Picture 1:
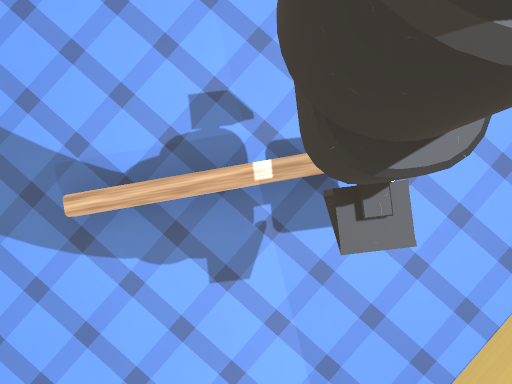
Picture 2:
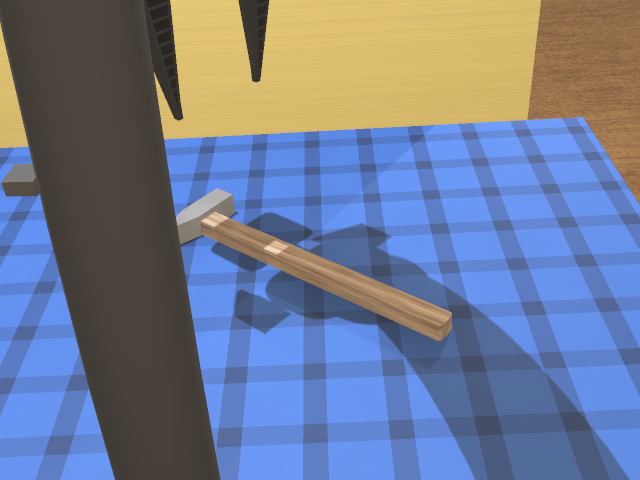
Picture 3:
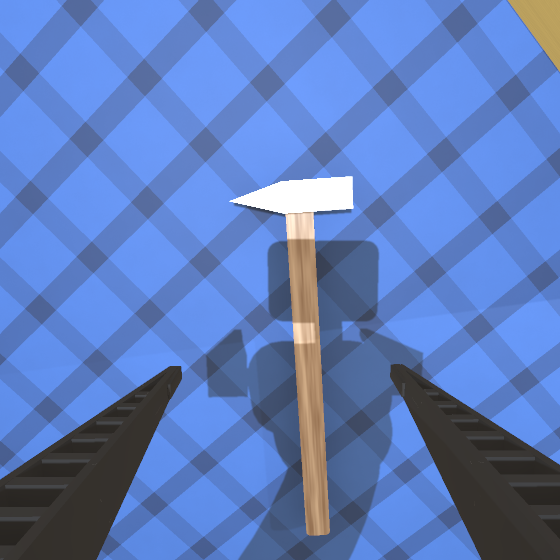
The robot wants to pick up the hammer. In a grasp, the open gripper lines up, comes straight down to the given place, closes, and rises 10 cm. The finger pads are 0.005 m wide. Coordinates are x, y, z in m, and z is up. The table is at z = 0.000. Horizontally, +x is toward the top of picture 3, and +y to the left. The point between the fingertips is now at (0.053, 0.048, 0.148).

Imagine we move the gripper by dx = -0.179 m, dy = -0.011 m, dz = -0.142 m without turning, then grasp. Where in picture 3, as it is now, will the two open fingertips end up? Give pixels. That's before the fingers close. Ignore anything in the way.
(250, 507) and (345, 506)

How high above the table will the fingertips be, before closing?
0.005 m

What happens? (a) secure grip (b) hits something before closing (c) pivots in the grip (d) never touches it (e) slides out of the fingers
c
